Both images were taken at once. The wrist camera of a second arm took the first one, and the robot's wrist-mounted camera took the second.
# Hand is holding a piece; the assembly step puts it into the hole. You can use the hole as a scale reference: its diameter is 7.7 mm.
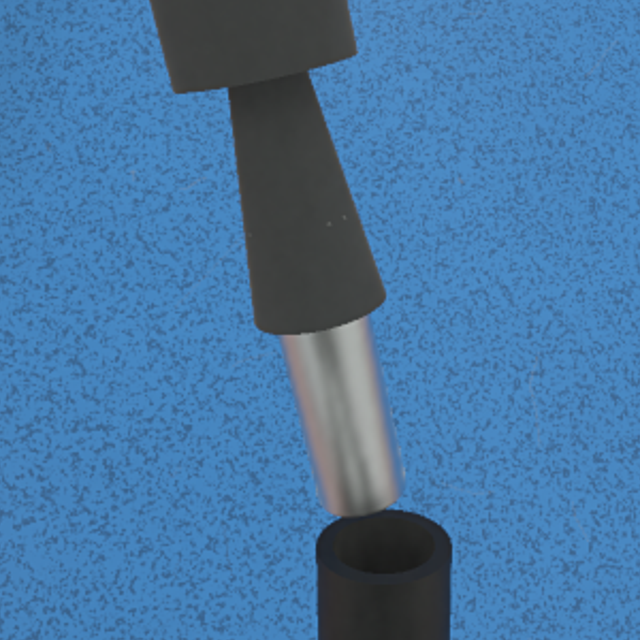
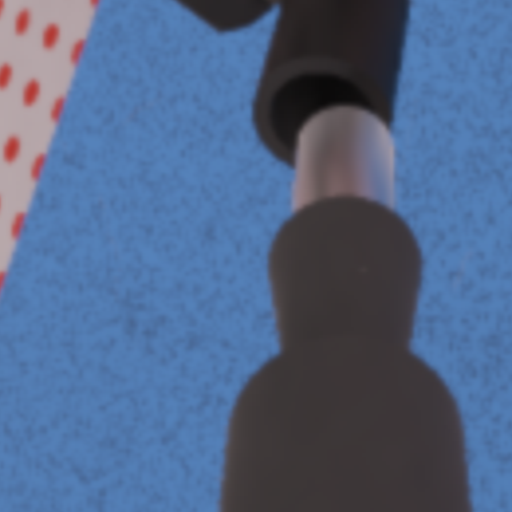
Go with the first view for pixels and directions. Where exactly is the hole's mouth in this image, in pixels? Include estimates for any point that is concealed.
(384, 544)

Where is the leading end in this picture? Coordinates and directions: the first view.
(363, 492)

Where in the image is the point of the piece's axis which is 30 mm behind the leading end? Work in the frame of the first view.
(273, 102)

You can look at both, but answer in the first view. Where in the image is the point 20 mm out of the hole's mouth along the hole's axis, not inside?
(384, 289)

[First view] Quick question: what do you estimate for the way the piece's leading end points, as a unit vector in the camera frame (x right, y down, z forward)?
[0.19, 0.94, 0.29]

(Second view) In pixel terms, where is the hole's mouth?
(321, 117)

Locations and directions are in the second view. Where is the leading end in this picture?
(344, 149)

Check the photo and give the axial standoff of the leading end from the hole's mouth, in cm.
0.35 cm

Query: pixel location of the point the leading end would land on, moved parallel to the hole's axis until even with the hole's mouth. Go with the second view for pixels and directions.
(350, 119)

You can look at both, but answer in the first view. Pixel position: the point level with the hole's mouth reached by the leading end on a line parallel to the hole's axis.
(363, 534)

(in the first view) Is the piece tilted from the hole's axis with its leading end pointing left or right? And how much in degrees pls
Right, 11°

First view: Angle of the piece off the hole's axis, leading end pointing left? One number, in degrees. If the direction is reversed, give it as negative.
-11

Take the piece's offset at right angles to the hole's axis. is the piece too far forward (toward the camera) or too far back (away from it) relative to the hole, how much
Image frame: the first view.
too far back, 1.4 mm

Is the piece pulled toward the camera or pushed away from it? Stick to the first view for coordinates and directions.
pushed

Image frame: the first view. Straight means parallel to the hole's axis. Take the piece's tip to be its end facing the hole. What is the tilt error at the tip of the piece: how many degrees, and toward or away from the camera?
2° away from the camera

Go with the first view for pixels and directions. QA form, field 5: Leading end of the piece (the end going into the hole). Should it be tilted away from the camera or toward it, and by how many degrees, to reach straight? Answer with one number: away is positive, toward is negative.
-2°

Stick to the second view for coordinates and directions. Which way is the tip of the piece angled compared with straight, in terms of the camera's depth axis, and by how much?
Away from the camera, 10°

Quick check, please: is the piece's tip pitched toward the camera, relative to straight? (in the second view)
No
